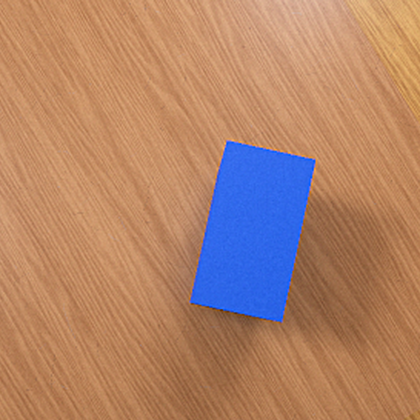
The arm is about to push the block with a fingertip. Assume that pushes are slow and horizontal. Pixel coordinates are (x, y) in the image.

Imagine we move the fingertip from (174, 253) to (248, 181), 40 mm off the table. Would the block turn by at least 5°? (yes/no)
yes
